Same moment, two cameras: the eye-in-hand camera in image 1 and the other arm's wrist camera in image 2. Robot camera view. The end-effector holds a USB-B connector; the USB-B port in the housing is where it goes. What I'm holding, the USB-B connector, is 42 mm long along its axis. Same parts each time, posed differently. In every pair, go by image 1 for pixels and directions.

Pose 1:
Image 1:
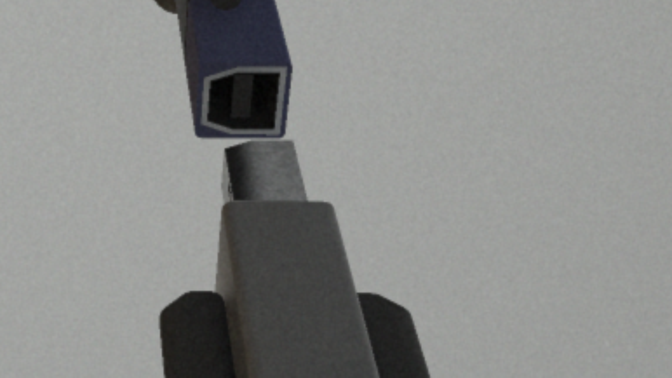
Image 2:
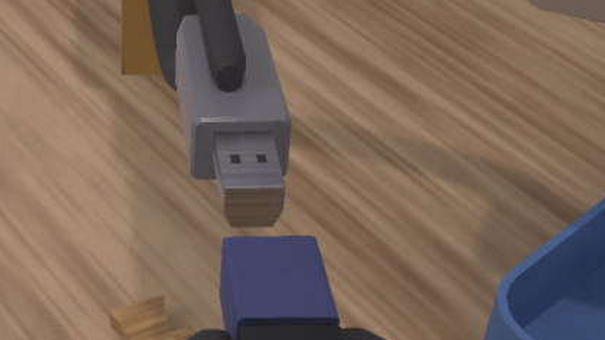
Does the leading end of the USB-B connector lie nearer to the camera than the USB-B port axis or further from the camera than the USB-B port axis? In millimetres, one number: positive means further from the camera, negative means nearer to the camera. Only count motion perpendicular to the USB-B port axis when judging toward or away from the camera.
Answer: 0
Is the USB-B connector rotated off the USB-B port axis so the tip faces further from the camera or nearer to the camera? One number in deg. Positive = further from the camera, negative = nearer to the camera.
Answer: 0
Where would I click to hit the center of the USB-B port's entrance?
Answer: [242, 101]
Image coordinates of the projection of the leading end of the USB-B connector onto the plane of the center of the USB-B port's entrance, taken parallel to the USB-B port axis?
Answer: [242, 101]

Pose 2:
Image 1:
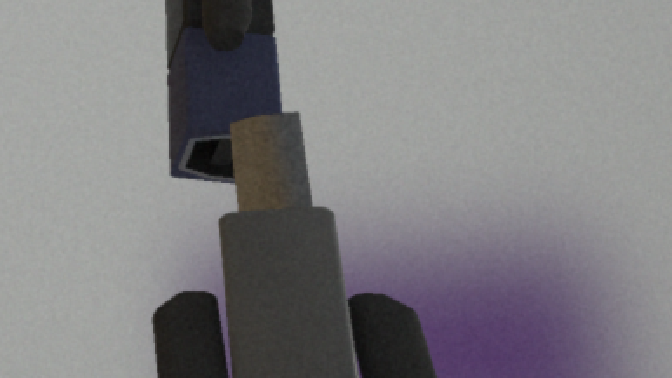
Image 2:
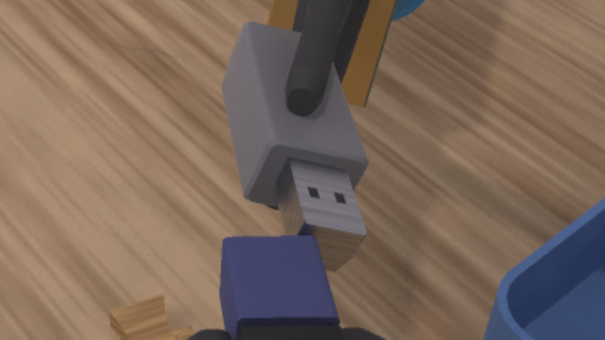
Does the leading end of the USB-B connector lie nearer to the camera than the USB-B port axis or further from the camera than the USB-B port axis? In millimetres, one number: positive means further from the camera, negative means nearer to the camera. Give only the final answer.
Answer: -6
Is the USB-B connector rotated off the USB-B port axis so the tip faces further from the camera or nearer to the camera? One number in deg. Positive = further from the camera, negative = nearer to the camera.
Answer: -1
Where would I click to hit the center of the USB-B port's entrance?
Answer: [225, 157]
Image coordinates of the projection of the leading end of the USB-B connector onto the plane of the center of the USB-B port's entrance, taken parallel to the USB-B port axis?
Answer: [265, 129]

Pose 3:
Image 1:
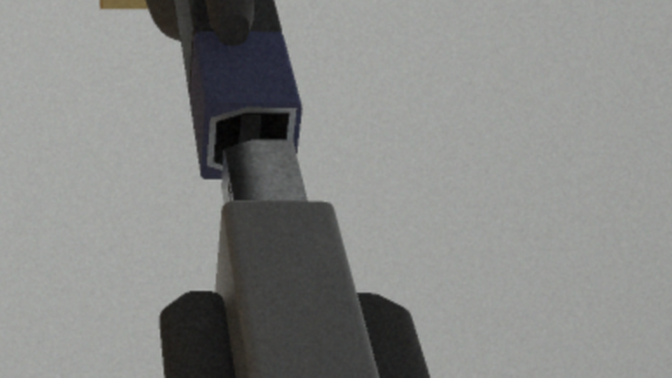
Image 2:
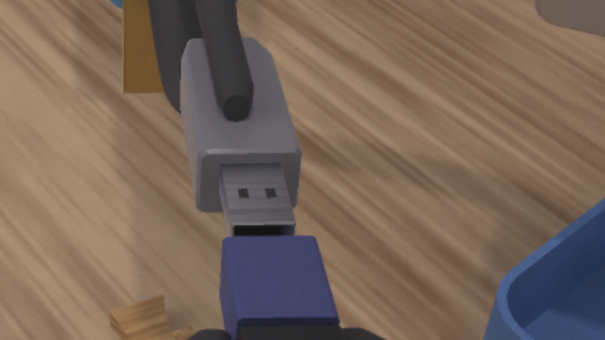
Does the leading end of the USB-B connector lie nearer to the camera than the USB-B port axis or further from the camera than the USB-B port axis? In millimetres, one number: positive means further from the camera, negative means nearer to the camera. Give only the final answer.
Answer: 0
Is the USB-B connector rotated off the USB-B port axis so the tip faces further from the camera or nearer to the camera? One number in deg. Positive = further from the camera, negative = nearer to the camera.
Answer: 0
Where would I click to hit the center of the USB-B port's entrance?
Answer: [250, 142]
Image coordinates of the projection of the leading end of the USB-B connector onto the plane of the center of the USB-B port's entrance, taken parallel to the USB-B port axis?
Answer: [250, 141]
